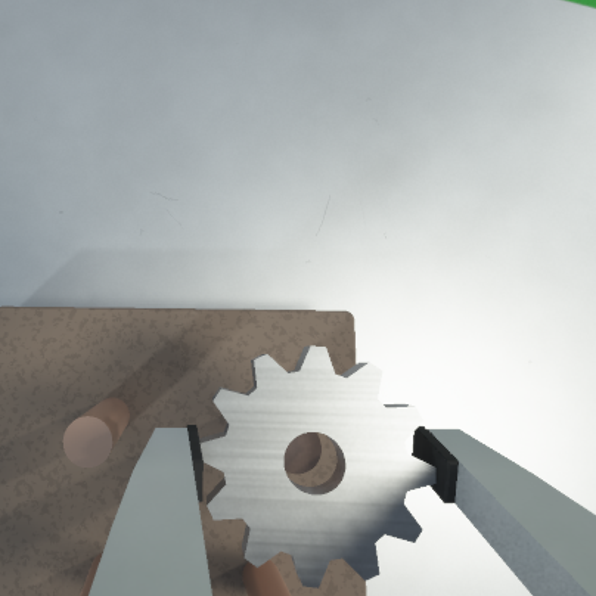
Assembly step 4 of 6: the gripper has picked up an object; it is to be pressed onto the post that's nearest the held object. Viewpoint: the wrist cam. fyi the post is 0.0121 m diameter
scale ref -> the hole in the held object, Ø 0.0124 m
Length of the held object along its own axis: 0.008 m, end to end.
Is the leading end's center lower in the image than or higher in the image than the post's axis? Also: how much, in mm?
Lower, 0.1 mm
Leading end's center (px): [307, 456]
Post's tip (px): [295, 447]
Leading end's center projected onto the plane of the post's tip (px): [295, 447]
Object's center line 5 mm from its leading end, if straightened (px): [312, 460]
